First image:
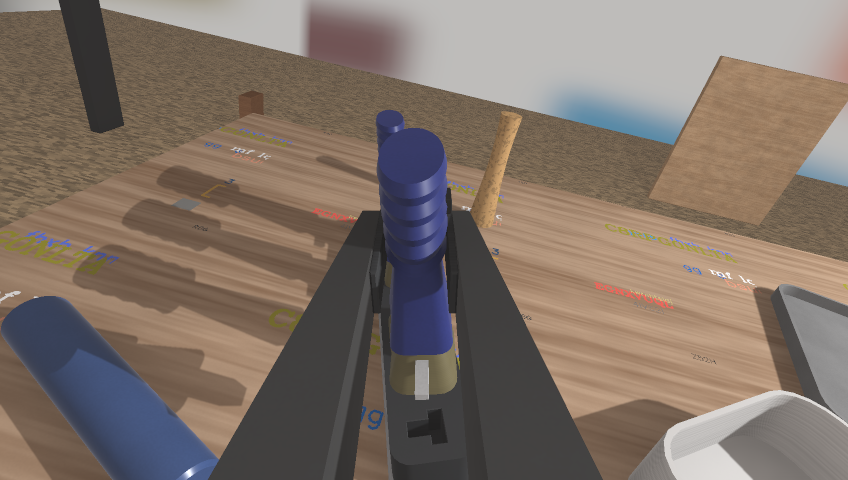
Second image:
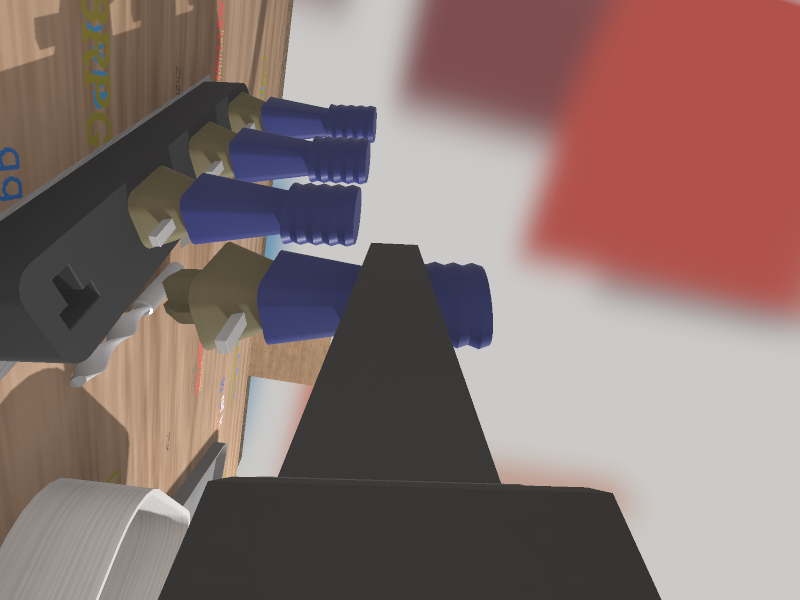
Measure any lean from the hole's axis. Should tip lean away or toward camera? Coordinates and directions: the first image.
toward

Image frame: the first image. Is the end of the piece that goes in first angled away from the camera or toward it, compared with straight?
away

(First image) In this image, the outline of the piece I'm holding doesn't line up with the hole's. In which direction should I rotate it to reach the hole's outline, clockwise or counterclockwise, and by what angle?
Counterclockwise, 8°.

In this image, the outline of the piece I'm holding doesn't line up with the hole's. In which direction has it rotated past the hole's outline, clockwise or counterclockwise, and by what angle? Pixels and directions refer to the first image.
Clockwise, 8°.

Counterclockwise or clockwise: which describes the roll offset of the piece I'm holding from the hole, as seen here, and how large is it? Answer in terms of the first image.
Clockwise, 8°.

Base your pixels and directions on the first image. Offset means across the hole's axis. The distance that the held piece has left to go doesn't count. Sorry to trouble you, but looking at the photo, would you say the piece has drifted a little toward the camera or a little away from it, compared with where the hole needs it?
away
